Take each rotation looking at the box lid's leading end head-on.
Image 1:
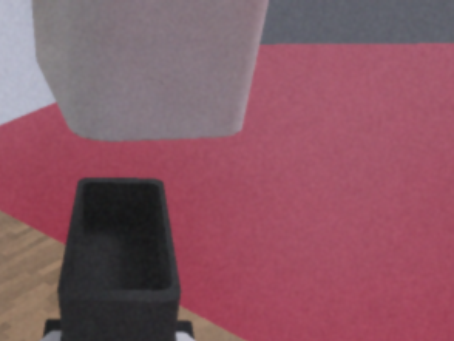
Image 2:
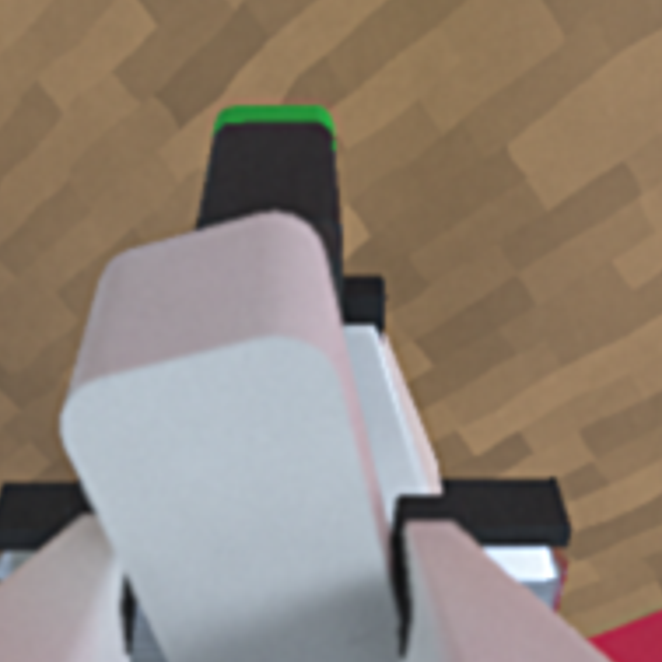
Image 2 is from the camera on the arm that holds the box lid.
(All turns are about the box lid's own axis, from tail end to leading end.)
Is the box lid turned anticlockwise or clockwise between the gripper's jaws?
clockwise
